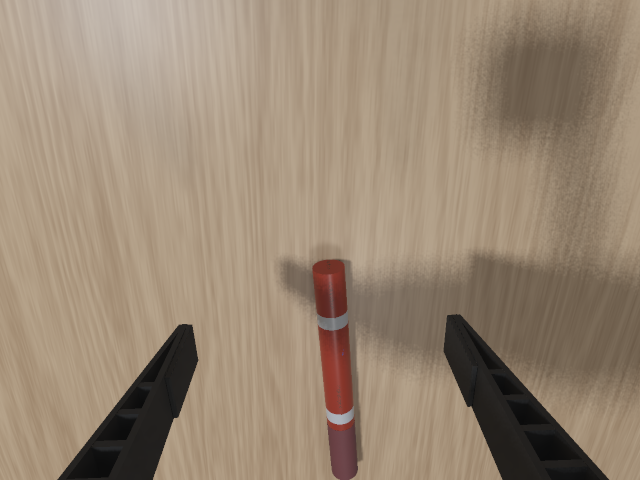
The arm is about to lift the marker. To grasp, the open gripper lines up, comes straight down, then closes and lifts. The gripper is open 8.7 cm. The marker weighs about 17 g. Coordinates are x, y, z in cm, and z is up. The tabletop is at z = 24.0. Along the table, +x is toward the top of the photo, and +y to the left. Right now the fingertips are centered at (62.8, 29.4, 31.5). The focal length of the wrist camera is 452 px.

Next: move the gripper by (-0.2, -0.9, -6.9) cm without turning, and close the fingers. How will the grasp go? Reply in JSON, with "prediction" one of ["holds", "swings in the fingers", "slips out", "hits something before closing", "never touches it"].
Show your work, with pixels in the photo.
Open fingertips: (246, 259) and (423, 252)
Their height above the table: 0.6 cm
Way in: clear.
The fingers overlap it by 1.0 cm from their tips.
Width at the pads: 1.5 cm
Once gripped, the pads press on it head-on.
Weight: about 17 g
Center of mass: (337, 379), 7.0 cm horizontally from the middle of where it's gripped
The pads can hold that.
Answer: {"prediction": "holds"}
